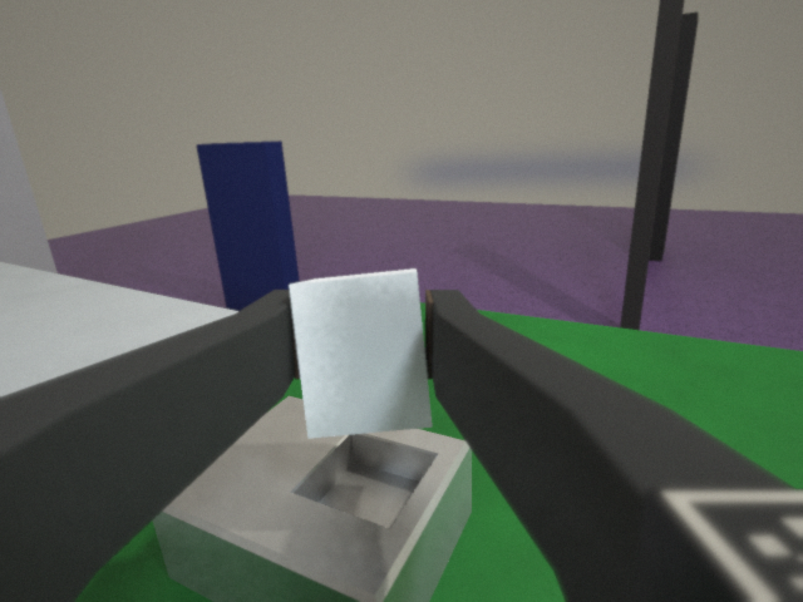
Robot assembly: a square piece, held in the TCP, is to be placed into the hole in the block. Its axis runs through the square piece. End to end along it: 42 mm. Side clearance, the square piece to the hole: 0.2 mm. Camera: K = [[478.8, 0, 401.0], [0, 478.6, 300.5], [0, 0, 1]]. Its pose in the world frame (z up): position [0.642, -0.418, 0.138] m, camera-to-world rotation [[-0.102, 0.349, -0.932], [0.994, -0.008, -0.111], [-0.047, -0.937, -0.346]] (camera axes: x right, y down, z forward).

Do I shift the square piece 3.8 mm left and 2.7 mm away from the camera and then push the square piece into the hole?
Not yet. Swing the square piece's tail end 16° towards the camera, pivoting on its leading end. Roll it 26° clockwise, as seen from its tail end. Then make that move, and slide it straight in.

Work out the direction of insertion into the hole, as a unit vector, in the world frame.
[0.00, 0.00, -1.00]

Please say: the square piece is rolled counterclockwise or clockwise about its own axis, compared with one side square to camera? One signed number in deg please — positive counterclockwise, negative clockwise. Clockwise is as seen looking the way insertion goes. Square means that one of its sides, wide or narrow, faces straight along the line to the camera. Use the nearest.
-7

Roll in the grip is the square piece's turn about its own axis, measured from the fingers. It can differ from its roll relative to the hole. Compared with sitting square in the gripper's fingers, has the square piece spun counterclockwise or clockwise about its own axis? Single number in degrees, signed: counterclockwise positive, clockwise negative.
-1

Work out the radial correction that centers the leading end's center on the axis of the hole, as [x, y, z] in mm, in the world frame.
[-1.8, -4.3, 0.0]

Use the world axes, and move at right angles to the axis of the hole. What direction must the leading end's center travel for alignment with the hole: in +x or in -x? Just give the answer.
-x

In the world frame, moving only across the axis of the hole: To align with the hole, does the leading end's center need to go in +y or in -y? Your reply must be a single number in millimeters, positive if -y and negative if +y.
4.3

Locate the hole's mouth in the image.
(367, 472)

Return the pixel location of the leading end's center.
(374, 412)

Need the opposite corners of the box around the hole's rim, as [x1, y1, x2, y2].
[292, 430, 436, 526]

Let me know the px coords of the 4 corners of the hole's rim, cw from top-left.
(351, 430), (436, 454), (389, 526), (292, 491)

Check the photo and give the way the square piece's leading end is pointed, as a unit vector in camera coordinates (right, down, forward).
[0.10, 0.99, 0.09]

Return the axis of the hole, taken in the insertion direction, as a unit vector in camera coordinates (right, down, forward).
[0.05, 0.94, 0.35]

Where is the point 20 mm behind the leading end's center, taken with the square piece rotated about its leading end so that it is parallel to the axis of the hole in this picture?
(370, 353)

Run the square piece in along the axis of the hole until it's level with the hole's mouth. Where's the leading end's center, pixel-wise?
(379, 476)

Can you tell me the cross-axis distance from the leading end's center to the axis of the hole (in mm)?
4.6
